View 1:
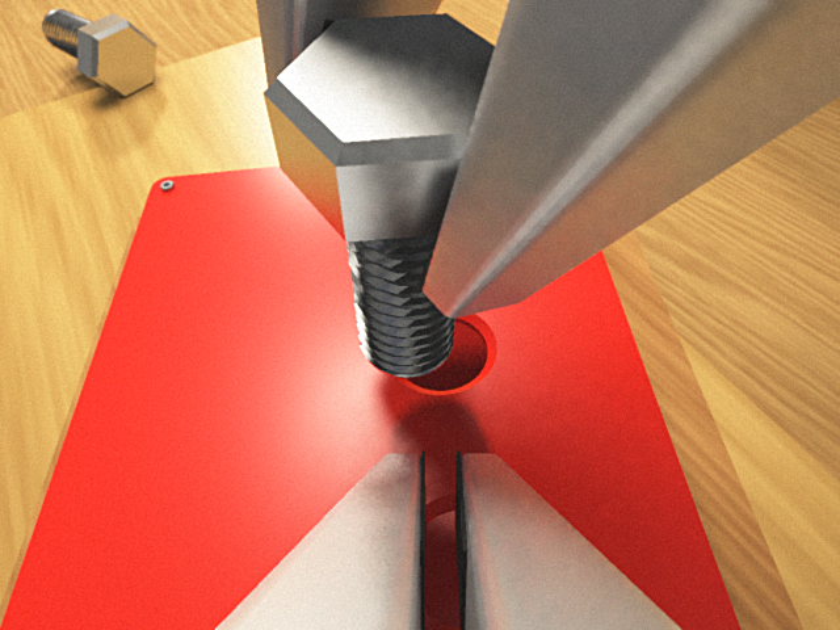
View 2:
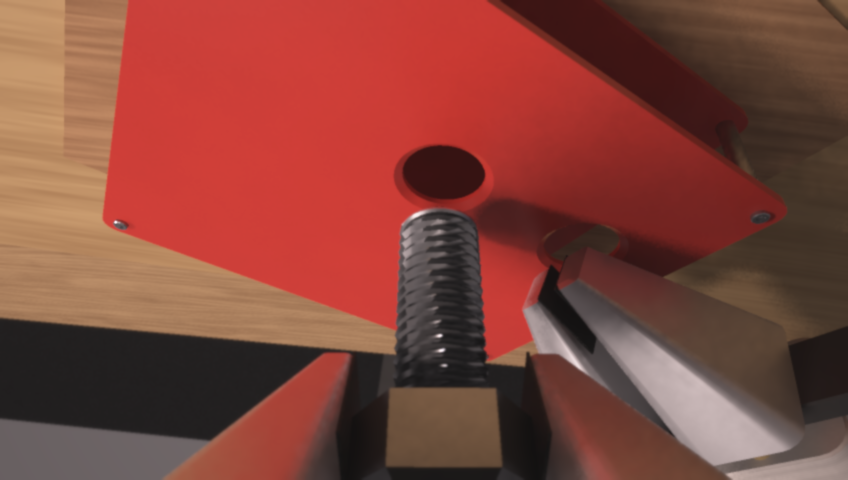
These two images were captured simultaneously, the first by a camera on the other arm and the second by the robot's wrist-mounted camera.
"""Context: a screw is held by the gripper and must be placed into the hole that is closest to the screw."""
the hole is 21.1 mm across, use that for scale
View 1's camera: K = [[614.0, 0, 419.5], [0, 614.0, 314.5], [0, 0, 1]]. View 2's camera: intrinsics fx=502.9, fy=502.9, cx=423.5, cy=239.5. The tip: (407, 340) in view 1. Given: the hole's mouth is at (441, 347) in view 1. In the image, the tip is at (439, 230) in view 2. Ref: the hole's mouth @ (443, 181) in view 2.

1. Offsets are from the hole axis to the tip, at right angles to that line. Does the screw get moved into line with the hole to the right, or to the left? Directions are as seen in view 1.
right
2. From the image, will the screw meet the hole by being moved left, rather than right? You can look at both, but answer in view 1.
No
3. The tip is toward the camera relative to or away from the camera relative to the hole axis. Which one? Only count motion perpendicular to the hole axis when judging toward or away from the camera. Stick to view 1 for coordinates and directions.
toward
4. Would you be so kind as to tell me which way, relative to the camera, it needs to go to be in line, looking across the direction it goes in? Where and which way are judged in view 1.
Away from the camera
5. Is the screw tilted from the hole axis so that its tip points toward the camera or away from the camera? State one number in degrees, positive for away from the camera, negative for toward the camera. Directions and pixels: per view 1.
4
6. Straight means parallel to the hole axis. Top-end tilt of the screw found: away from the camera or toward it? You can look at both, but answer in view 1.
The top end is tilted 4° toward the camera.
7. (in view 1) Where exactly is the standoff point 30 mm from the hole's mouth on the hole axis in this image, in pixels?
(434, 252)
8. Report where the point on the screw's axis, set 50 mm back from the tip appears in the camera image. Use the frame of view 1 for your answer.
(402, 146)
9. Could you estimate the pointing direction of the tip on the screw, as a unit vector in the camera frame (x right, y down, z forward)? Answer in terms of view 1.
[0.00, 0.59, 0.80]
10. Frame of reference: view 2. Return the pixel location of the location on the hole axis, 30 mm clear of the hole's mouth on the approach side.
(432, 282)
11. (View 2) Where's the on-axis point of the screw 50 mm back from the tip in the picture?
(441, 432)
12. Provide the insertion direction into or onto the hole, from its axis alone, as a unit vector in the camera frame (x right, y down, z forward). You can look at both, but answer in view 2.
[0.10, -0.80, 0.59]
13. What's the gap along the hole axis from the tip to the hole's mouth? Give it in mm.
9.4 mm
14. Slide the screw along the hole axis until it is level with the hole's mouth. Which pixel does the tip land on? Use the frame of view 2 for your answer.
(441, 202)
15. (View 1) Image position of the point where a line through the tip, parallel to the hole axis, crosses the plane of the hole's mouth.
(411, 365)
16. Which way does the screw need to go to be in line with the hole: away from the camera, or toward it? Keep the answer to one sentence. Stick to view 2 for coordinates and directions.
It needs to go toward the camera.
